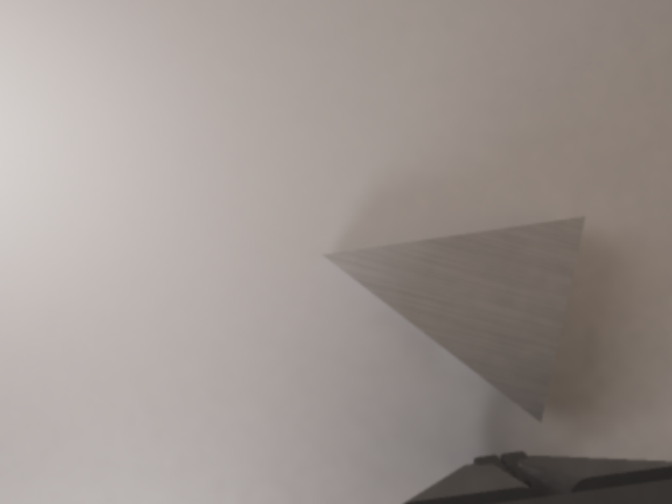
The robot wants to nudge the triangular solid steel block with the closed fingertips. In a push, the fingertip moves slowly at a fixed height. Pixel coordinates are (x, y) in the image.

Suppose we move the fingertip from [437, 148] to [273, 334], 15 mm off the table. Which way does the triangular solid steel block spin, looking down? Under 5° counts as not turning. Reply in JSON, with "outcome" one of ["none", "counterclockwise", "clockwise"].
{"outcome": "counterclockwise"}
